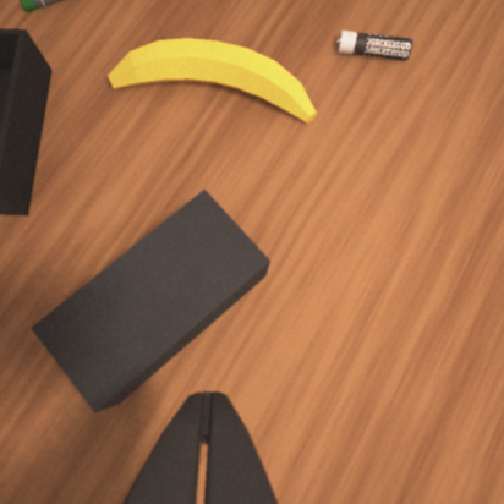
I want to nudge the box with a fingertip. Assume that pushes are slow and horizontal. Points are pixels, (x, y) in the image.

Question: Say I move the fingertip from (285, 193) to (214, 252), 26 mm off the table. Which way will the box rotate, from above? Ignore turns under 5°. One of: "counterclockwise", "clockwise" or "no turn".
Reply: no turn

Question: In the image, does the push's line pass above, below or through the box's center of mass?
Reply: Through it

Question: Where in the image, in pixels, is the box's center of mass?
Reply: (161, 299)

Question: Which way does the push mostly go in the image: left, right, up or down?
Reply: left
